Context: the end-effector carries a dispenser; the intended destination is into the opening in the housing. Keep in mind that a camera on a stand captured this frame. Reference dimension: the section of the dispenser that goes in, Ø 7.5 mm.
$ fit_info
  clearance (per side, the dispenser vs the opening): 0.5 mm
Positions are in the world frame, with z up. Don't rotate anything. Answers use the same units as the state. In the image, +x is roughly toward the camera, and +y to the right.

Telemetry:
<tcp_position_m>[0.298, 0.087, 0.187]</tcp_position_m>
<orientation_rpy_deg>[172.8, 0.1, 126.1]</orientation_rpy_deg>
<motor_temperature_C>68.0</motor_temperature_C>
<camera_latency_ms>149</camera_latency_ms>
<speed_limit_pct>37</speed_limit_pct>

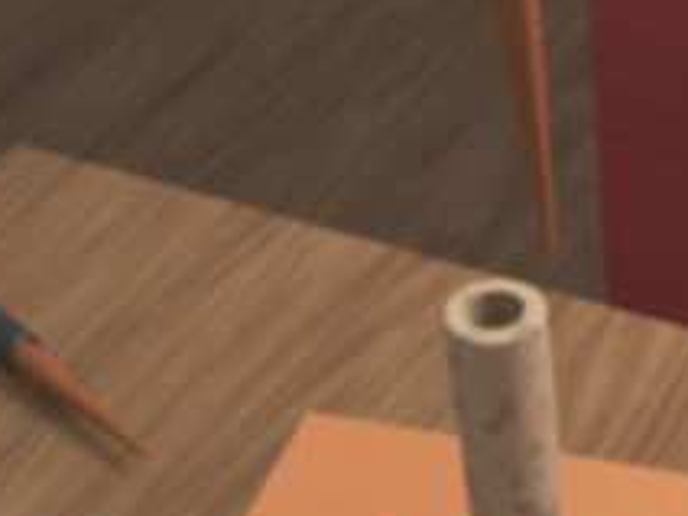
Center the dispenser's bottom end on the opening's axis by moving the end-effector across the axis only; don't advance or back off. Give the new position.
[0.308, 0.079, 0.187]
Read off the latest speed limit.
37%
